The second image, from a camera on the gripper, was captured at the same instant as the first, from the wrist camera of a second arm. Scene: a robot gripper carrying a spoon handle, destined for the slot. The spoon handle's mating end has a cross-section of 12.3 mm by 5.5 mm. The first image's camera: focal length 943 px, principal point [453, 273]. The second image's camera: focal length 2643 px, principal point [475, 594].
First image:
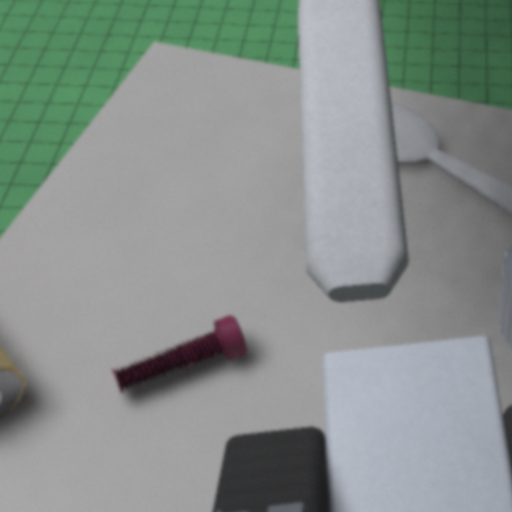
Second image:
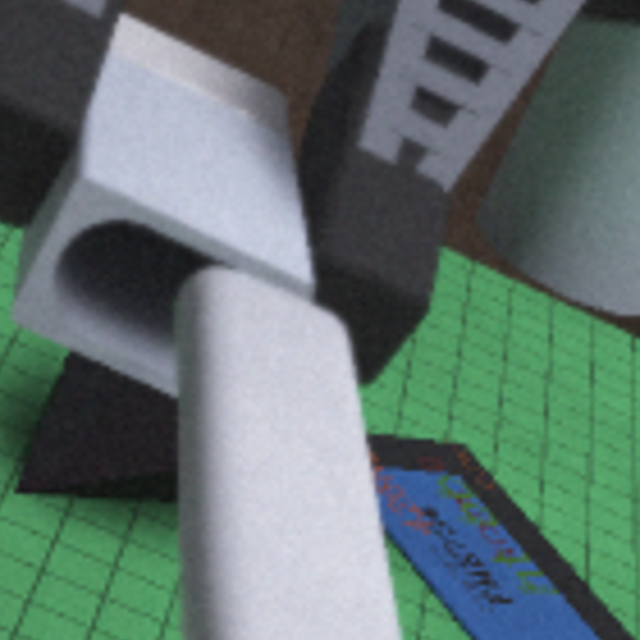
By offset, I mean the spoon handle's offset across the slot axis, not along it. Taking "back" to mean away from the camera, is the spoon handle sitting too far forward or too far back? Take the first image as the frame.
too far forward
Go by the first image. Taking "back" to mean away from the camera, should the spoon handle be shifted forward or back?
back
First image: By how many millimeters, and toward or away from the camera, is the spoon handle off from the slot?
5.4 mm toward the camera.
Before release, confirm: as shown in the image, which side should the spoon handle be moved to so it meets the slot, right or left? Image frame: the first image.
Right
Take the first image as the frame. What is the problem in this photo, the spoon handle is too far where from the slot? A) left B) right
A
